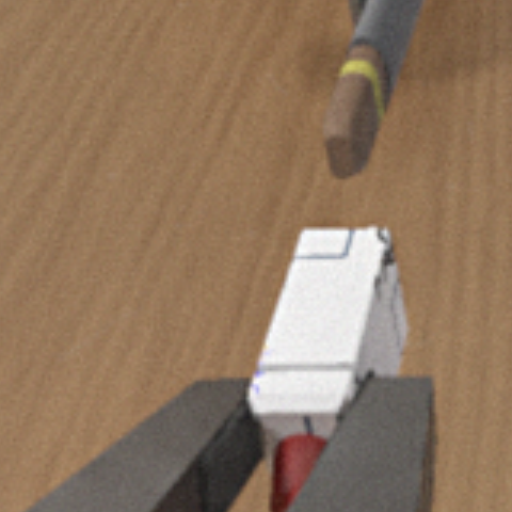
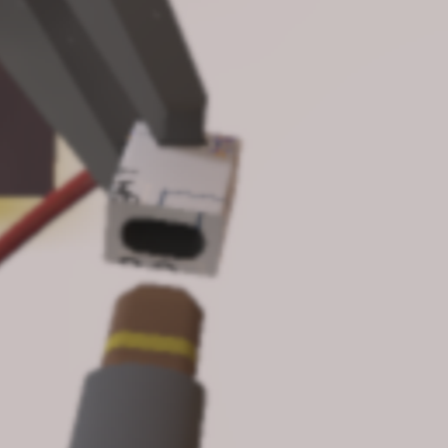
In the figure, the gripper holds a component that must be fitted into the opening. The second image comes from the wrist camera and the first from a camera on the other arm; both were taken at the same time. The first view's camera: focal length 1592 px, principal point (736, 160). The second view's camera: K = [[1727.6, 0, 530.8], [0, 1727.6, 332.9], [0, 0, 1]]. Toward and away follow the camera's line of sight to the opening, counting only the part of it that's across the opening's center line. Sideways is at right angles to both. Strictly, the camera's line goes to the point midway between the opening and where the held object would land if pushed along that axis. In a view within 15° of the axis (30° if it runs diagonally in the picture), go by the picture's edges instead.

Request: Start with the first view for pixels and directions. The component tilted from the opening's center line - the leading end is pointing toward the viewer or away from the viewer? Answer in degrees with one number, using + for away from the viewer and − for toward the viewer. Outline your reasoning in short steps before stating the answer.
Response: Leading end at (339, 157)
30 mm back along its center line: (385, 32)
If it were straight, that would be at (382, 22)
The difference has a component of 8.4 px away from the viewer
At about 6.33 px/mm, that's 8.4 / 6.33 = 1.3 mm
Its back end leans asin(1.3 / 30) = 2° that way, so its leading end points toward the viewer
Final answer: -2

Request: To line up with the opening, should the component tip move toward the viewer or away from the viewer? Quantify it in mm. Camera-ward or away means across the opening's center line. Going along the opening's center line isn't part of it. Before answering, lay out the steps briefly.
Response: The first view: leading end at (339, 157), opening at (356, 283)
The second view: leading end at (162, 295), opening at (162, 238)
Let g be the gap along the axis, d the offset away from the first view's camera, and s the offset to the right in the first view
s ≈ -5.5 mm
In the first view it looks 13.6 mm out along the axis: 0.67 g - 0.74 d - 0.02 s = 13.6
In the second view it looks 1.6 mm across the axis (right is positive): 0.86 d + 0.52 s = 1.6
Solving: g = 25.9 mm, d = 5.2 mm
Final answer: 5.2 mm toward

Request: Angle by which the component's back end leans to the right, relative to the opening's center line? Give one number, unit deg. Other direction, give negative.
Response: +1

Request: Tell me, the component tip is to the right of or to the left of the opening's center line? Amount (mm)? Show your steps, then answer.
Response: Leading end at (339, 157), opening at (356, 283)
Gap along the axis ≈ 25.8 mm
Pushed straight in, it lands at (292, 305)
Its miss has a component of 54.5 px to the left
Scale that way ≈ 9.97 px/mm
Offset = 54.5 / 9.97 = 5.5 mm
Final answer: 5.5 mm left
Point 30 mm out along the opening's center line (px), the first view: (402, 115)
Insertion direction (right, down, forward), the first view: [0.01, 0.59, -0.80]
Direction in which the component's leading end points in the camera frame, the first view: [0.01, 0.55, -0.83]
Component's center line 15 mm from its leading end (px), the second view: (148, 370)
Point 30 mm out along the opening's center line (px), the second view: (124, 367)
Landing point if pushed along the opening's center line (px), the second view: (191, 191)
